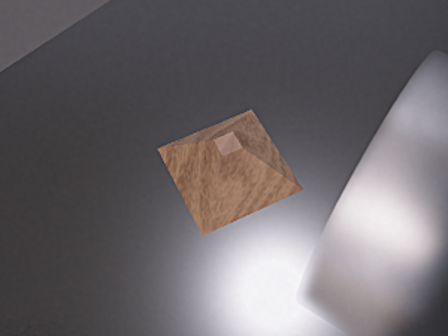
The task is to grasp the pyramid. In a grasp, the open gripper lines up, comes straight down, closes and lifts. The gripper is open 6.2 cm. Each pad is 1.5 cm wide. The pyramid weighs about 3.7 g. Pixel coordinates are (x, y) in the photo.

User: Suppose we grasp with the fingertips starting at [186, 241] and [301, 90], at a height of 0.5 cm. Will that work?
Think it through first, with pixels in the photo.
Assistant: Way in: clear.
The fingers overlap it by 0.9 cm from their tips.
They meet a corner or a slope.
That's too steep for friction to hold.
Answer: No
